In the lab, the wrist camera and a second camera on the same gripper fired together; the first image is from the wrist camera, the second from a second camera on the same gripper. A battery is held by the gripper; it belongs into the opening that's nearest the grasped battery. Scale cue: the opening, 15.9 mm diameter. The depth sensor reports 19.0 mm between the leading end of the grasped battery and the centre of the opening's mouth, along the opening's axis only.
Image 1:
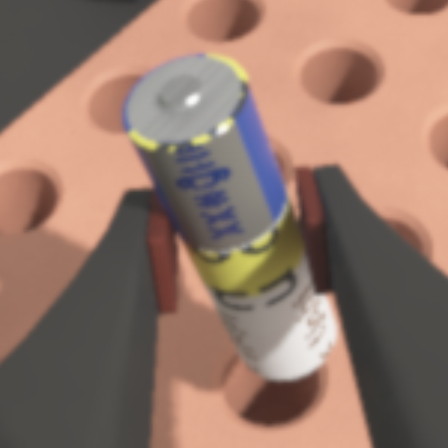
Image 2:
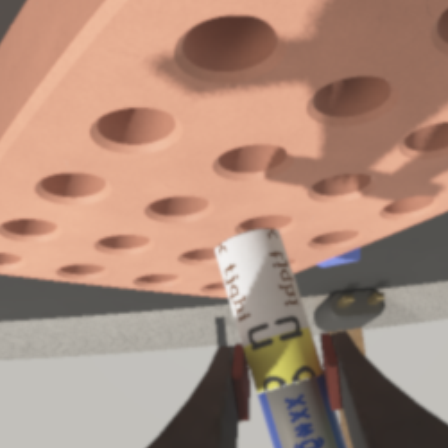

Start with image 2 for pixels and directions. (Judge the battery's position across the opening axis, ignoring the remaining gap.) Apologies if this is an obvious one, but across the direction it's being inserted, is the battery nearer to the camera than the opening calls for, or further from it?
nearer
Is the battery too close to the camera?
Yes.
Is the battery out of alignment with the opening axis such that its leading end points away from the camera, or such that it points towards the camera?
Towards
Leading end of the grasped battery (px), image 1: [287, 338]
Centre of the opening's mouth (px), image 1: [270, 378]
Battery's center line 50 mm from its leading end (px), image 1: [183, 97]
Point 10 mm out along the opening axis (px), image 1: [266, 350]
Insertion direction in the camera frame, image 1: [0.11, 0.74, 0.67]
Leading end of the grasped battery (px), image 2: [247, 239]
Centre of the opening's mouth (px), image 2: [253, 163]
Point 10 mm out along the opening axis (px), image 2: [258, 204]
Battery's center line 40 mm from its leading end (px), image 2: [302, 423]
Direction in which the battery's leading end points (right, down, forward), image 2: [-0.29, -0.92, 0.26]
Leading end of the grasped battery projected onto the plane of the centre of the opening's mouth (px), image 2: [238, 159]
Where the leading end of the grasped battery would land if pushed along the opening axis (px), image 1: [291, 392]
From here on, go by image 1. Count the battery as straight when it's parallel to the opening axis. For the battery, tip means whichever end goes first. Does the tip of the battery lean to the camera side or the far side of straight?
It leans to the camera side, by 5°.
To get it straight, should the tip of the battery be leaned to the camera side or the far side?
Lean it 5° to the far side.
